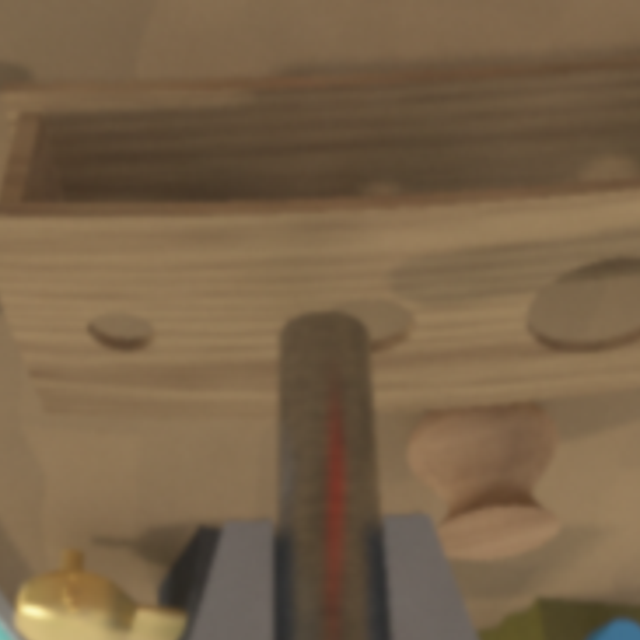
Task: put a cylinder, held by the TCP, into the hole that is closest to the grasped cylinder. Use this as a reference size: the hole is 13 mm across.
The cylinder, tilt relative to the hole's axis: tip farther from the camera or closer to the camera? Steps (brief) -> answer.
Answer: If it were straight, the cylinder would be seen about 56° from end-on
It's seen about 50° from end-on
Its back end leans 56 - 50 = 6° closer to the camera, so its tip points farther from the camera
So: farther

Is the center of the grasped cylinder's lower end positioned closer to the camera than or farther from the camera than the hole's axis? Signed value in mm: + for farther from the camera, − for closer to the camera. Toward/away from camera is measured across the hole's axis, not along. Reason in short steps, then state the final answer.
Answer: Tip at (324, 339), hole at (366, 327)
Gap along the axis ≈ 7.8 mm
Pushed straight in, it lands at (322, 289)
Its miss has a component of 39.7 px closer to the camera
Scale that way ≈ 4.47 px/mm
Offset = 39.7 / 4.47 = 8.9 mm
So: -8.9

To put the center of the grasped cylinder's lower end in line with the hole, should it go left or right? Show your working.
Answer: Tip at (324, 339), hole at (366, 327)
Gap along the axis ≈ 7.8 mm
Pushed straight in, it lands at (322, 289)
Its miss has a component of 41.6 px left
Scale that way ≈ 7.84 px/mm
Offset = 41.6 / 7.84 = 5.3 mm
So: right
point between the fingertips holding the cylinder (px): (328, 540)
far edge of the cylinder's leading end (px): (326, 367)
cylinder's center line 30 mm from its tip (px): (330, 551)
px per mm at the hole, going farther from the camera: 4.3
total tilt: 6°
